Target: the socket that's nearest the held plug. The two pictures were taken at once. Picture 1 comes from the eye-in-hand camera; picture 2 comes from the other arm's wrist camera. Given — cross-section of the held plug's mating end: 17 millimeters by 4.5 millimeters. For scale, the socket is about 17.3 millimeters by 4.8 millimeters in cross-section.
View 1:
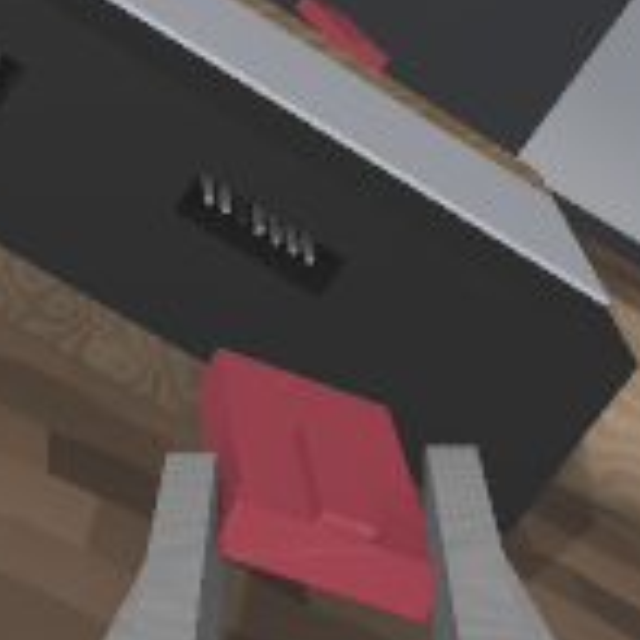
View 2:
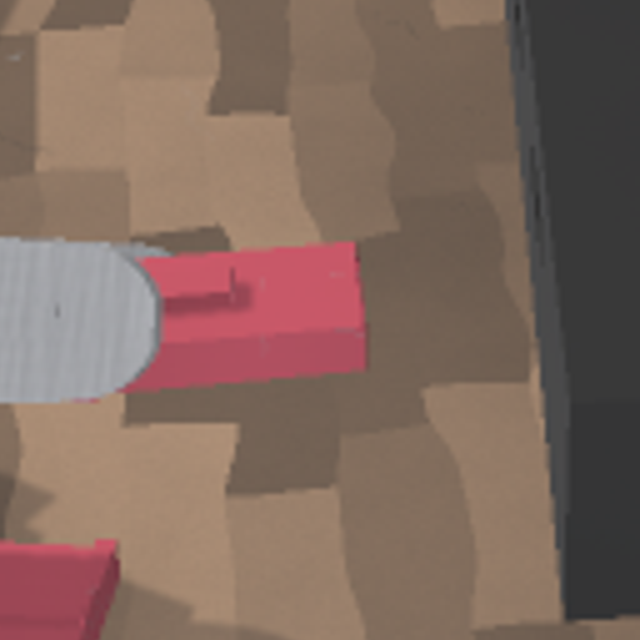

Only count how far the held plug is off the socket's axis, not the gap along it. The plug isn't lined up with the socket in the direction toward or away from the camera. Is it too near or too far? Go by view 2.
Too near

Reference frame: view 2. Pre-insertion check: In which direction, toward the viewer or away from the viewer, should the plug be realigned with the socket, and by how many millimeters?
Away from the viewer, 2 mm

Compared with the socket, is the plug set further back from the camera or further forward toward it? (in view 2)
Further forward

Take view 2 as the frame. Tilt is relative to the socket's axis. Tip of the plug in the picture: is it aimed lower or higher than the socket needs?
higher

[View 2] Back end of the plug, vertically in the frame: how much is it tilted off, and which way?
3°, down

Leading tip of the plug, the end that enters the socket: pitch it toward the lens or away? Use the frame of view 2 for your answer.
Toward the lens

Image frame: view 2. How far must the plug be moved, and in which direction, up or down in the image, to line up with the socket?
9 mm up

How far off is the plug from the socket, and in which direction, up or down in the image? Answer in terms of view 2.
9 mm down

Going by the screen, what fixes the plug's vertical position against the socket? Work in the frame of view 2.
Bring it higher
